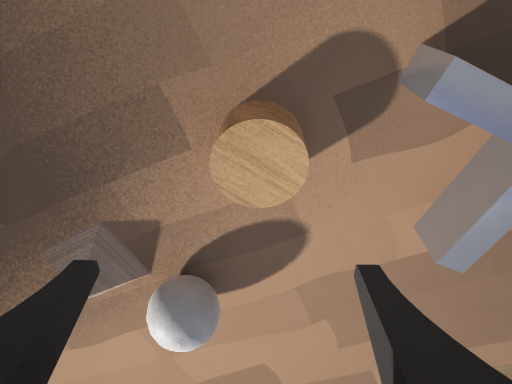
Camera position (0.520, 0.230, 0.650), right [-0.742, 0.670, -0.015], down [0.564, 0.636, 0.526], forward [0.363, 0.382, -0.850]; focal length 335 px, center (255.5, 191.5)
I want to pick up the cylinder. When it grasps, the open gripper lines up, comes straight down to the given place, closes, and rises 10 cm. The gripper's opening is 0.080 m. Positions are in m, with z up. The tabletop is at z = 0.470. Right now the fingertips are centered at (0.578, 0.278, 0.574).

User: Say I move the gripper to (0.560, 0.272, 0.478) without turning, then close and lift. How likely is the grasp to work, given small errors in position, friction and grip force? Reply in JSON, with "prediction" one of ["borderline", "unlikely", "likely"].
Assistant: {"prediction": "borderline"}
